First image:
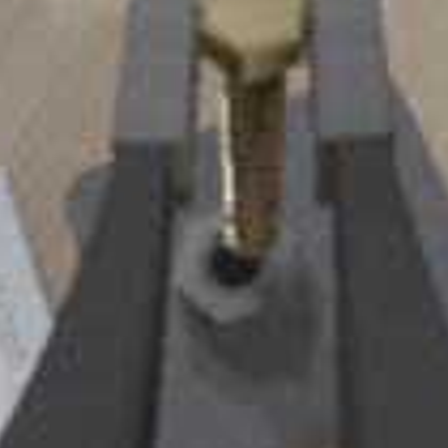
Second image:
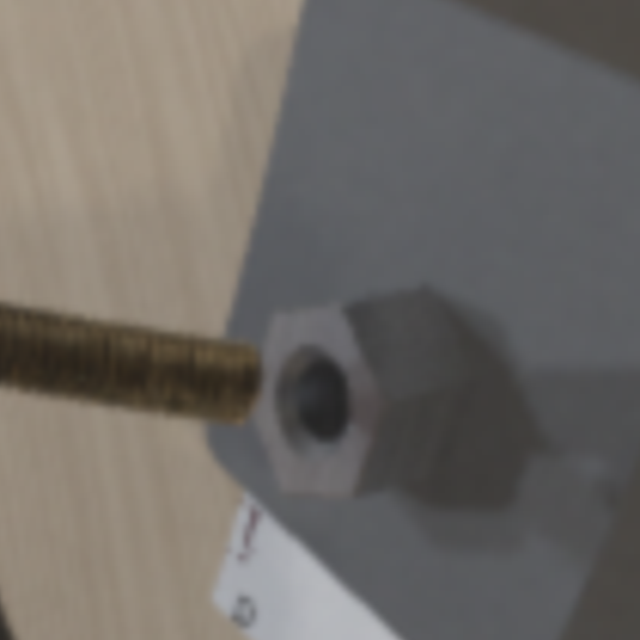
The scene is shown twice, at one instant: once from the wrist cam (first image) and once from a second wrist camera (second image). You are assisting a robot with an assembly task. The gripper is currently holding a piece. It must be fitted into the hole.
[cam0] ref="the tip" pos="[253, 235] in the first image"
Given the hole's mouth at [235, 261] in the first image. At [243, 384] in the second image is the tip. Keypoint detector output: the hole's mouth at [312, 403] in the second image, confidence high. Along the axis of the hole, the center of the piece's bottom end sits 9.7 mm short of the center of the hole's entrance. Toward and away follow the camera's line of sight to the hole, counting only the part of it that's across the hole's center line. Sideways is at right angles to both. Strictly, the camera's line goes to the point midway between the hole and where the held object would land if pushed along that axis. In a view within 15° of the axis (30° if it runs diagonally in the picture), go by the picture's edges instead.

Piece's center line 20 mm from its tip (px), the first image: [254, 157]
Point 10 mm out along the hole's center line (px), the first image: [229, 245]
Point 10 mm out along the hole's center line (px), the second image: [232, 420]
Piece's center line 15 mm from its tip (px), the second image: [102, 362]
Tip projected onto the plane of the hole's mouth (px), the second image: [321, 368]
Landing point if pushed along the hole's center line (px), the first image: [257, 251]

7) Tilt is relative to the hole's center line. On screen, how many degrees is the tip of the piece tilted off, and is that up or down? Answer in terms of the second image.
17°, down

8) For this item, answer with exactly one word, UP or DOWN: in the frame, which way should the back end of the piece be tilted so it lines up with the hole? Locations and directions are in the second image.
DOWN

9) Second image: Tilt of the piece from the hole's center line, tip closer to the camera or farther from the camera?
Closer

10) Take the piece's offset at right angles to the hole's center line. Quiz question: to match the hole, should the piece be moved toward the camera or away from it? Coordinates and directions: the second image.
Away from it

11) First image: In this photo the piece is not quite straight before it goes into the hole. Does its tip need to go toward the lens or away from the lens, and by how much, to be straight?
Away from the lens, 15°

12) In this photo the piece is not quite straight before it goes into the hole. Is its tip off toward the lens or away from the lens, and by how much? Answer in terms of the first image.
Toward the lens, 15°
